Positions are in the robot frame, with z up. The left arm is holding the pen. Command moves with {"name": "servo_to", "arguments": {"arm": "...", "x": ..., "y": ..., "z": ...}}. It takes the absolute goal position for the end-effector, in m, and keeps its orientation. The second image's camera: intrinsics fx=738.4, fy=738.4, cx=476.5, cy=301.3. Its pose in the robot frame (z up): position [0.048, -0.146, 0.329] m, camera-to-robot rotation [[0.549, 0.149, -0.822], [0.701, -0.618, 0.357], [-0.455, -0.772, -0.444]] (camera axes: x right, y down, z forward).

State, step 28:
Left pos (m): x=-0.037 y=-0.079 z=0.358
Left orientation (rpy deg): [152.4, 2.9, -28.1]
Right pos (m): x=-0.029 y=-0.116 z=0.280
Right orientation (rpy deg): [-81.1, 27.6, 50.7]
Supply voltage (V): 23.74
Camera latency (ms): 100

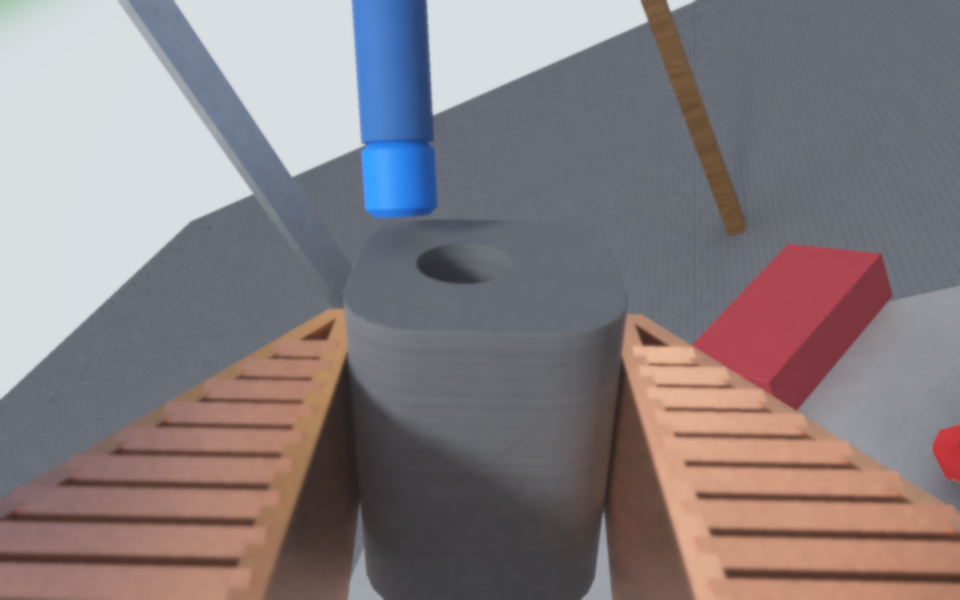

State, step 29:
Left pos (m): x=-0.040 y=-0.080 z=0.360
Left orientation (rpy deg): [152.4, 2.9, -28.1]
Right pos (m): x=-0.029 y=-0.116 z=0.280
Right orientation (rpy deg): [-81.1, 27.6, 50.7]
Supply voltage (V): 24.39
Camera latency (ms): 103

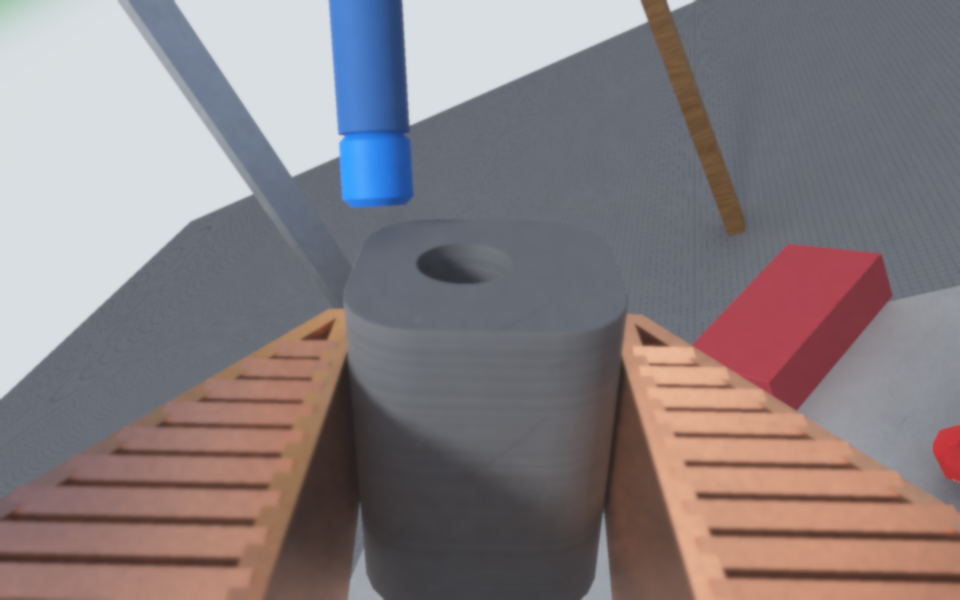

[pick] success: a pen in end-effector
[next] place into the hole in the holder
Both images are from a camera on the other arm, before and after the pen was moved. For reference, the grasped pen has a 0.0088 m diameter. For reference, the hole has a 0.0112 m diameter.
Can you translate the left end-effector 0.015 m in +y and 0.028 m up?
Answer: {"name": "servo_to", "arguments": {"arm": "left", "x": -0.040, "y": -0.065, "z": 0.388}}
